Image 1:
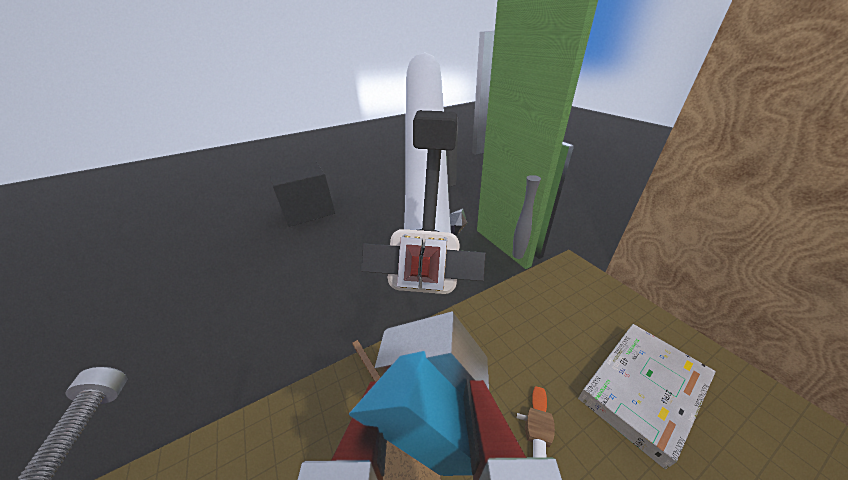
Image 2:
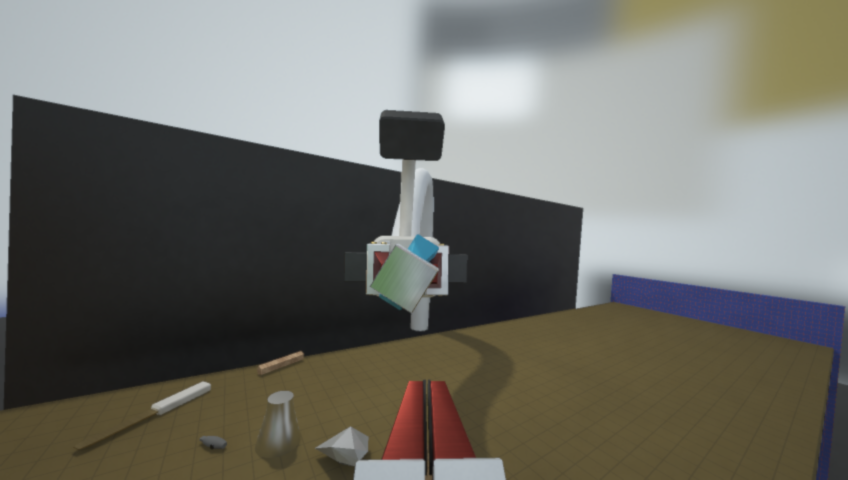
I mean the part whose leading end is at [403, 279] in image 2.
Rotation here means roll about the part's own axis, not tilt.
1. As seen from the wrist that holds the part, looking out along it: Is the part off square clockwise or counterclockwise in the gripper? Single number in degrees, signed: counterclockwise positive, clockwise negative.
30
